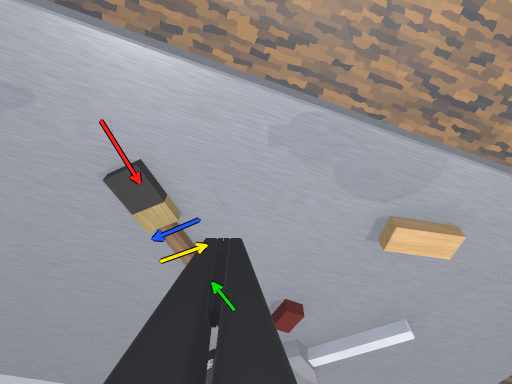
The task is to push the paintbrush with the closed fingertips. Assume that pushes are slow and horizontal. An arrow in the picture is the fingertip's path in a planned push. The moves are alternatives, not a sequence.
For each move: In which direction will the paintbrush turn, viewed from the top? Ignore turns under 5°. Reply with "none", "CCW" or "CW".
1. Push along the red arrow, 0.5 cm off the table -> none
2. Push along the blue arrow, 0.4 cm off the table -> CW
